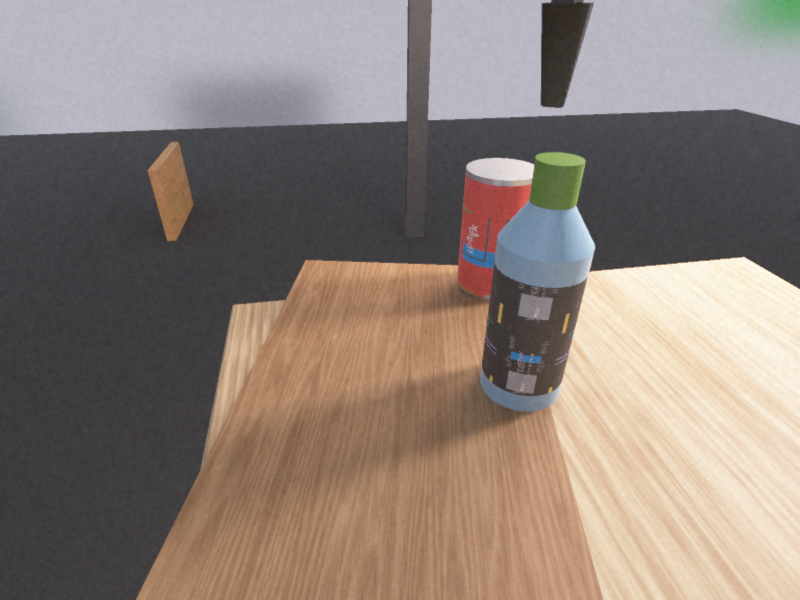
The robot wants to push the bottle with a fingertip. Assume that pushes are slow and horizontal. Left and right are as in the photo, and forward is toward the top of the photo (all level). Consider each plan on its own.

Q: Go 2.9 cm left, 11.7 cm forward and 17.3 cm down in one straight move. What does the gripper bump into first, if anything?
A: The can

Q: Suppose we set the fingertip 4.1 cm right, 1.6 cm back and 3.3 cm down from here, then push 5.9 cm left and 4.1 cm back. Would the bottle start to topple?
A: Yes.

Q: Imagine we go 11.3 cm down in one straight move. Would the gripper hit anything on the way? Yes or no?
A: Yes

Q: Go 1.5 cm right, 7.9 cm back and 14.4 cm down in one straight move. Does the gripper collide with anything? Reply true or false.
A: true
